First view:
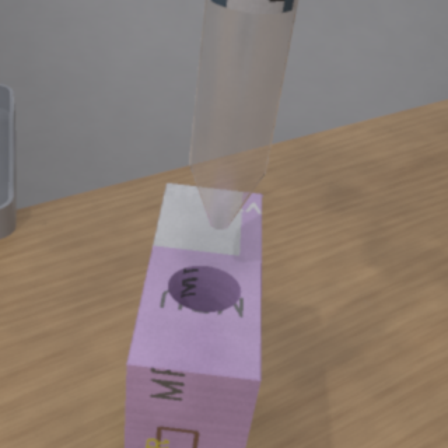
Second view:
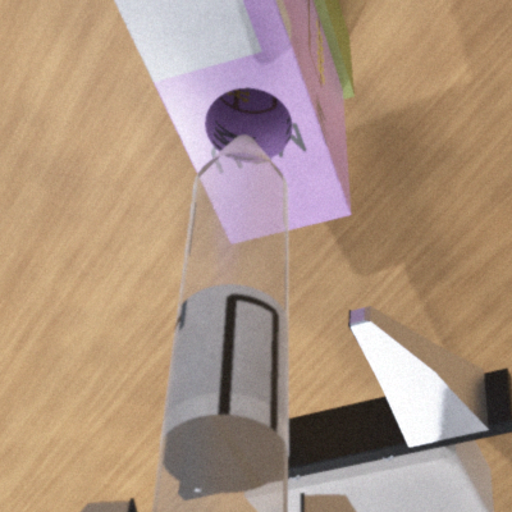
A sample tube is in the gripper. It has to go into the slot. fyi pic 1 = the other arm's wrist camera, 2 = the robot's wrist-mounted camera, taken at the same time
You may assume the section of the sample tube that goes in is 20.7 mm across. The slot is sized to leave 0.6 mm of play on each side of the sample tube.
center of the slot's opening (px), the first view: [204, 288]
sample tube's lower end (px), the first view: [219, 224]
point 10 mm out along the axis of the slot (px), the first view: [207, 260]
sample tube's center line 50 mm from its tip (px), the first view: [245, 43]
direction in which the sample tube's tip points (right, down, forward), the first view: [-0.08, 0.73, 0.68]
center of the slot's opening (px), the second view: [248, 126]
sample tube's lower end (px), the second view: [244, 144]
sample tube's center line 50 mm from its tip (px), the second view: [234, 290]
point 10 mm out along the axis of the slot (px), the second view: [247, 149]
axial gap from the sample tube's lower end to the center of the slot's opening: 18.2 mm
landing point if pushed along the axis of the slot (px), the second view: [247, 102]
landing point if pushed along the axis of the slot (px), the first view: [212, 275]
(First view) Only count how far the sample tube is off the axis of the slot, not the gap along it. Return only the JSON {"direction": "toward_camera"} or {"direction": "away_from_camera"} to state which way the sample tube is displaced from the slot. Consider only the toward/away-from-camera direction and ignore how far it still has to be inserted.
{"direction": "away_from_camera"}
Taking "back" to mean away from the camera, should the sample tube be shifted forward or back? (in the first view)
forward
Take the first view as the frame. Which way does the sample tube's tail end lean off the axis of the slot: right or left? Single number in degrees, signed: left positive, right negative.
0
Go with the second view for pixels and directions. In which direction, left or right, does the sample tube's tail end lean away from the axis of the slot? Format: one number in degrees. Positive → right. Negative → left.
0
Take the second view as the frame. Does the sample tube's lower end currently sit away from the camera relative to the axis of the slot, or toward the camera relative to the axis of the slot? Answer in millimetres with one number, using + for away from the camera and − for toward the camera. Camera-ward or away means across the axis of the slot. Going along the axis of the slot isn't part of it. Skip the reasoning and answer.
-6.8
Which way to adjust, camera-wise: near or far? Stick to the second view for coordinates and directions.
Far.
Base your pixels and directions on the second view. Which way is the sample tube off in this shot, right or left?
It's off to the left.
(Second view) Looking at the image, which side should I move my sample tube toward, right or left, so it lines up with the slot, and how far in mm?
Right, 0.8 mm
